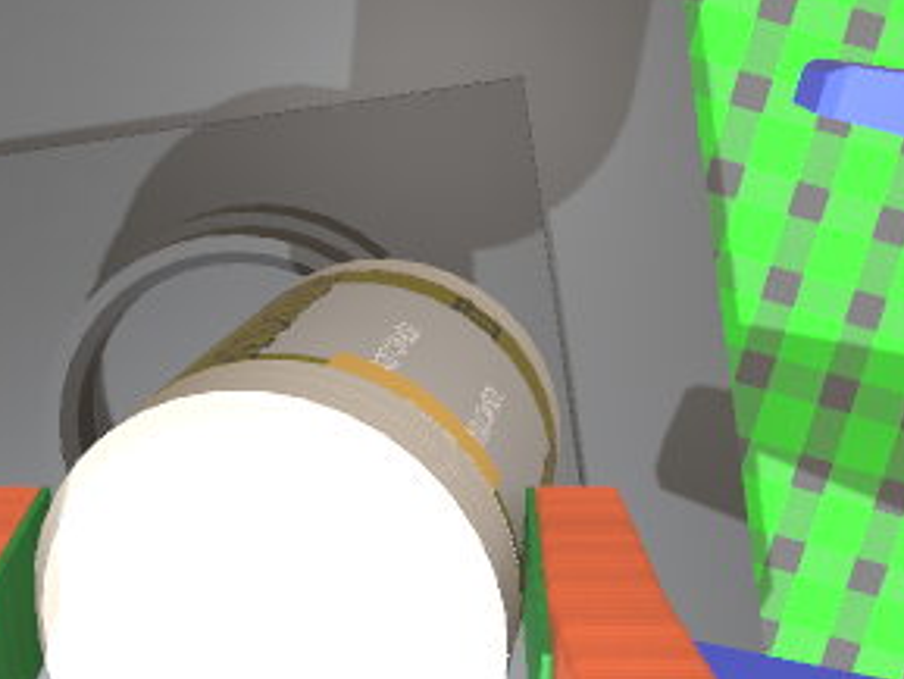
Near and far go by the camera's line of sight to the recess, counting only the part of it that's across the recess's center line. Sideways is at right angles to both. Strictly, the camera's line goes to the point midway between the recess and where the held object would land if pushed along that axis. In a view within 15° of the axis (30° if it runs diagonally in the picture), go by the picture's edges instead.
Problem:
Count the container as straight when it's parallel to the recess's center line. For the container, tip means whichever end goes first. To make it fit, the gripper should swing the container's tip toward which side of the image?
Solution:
Left

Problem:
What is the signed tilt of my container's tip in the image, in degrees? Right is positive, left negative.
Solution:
8°

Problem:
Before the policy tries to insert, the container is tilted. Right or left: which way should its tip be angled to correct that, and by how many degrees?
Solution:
Left, 8 degrees

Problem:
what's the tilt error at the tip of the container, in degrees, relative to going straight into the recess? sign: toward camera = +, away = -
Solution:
+8°

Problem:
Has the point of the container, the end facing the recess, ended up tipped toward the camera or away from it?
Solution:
Toward the camera

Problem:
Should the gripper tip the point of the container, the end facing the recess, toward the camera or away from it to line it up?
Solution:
Away from it

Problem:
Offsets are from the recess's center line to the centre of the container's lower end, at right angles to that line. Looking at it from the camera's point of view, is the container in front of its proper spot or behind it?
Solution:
front

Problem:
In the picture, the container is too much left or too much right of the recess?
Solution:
Too much right
